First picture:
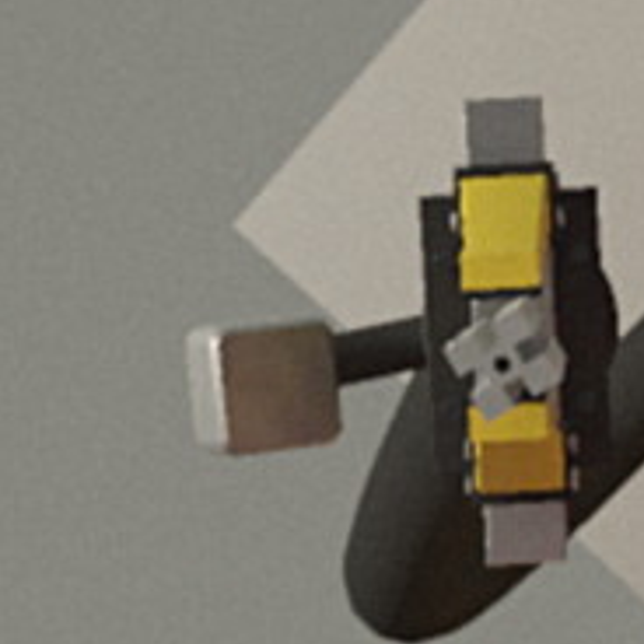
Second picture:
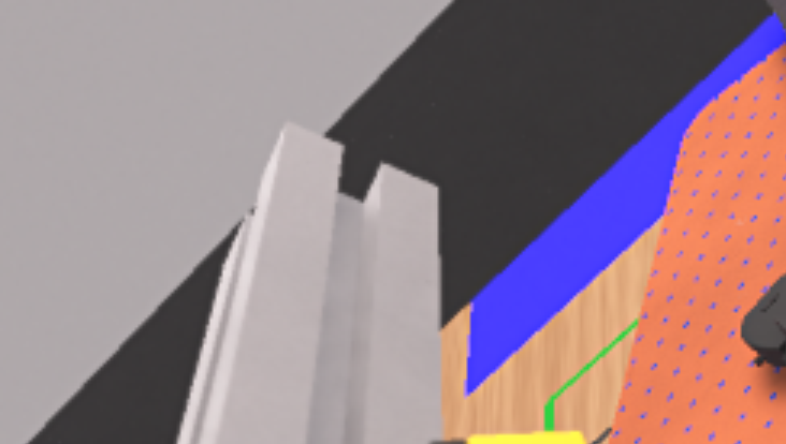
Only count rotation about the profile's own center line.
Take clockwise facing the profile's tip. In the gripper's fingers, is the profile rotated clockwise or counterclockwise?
counterclockwise
